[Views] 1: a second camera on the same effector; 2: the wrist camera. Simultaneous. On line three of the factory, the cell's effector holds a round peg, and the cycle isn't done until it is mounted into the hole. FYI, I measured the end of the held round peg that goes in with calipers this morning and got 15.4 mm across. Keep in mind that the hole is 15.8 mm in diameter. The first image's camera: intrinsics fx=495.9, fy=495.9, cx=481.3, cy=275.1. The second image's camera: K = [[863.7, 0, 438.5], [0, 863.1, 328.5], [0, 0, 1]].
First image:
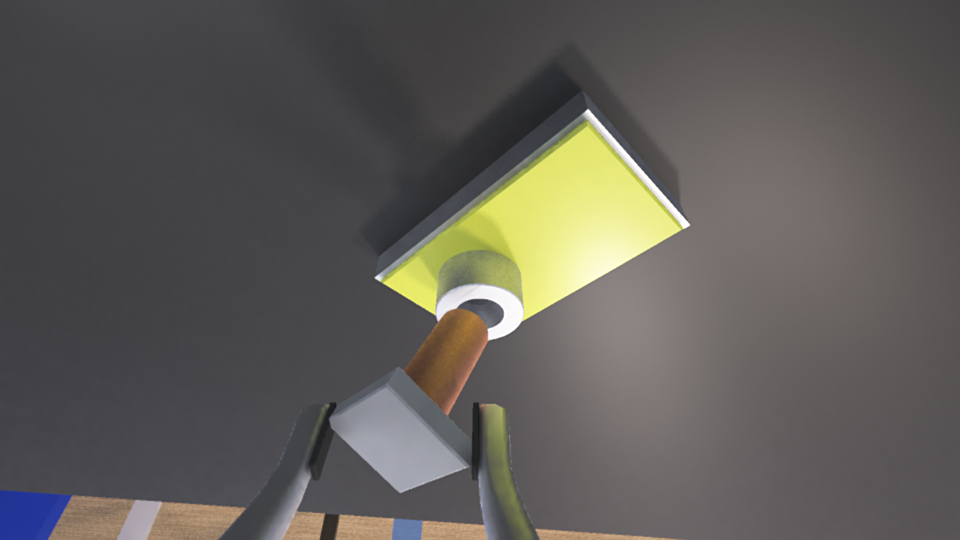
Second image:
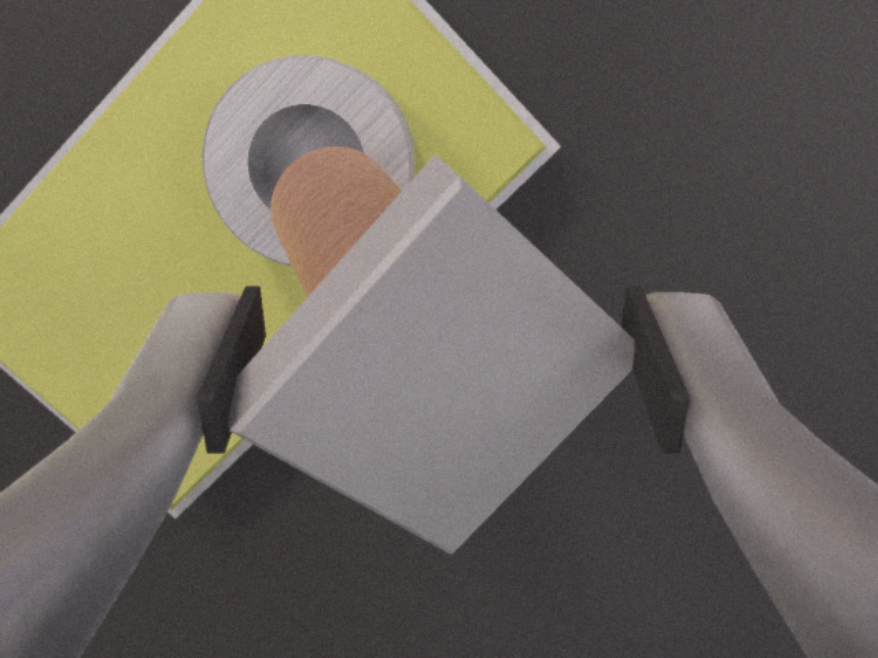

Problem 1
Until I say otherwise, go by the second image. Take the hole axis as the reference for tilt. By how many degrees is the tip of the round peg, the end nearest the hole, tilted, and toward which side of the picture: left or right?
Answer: 19° to the left
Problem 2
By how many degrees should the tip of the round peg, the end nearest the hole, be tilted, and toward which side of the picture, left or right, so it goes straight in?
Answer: 19° to the right
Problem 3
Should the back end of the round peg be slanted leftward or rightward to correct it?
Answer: It should be slanted leftward.
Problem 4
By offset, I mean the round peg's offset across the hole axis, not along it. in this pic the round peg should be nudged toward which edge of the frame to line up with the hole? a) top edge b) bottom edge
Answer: a
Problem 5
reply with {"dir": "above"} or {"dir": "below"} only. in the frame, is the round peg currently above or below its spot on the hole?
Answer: {"dir": "below"}
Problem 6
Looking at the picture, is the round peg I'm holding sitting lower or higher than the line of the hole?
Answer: lower
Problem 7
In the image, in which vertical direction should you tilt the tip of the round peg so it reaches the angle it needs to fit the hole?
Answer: Down
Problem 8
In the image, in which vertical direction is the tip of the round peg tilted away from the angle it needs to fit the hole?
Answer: Up
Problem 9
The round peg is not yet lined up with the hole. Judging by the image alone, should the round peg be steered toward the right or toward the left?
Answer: Toward the left
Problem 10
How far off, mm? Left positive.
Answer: -4.2 mm
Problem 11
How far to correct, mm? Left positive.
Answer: 4.2 mm
